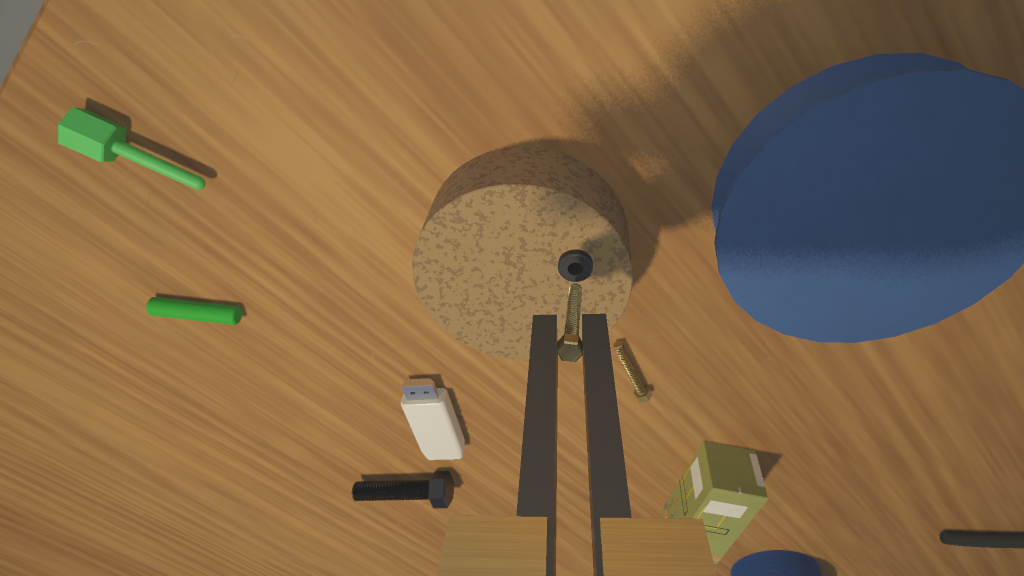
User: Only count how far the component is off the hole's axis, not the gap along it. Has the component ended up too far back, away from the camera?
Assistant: Yes

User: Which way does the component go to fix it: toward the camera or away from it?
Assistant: Toward the camera, 4.4 mm.

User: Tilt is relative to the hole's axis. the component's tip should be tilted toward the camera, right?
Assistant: yes

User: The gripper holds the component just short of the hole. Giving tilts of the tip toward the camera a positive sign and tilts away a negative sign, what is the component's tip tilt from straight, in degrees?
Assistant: -8°

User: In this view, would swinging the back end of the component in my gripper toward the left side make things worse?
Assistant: Yes

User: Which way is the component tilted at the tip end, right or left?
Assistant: Right
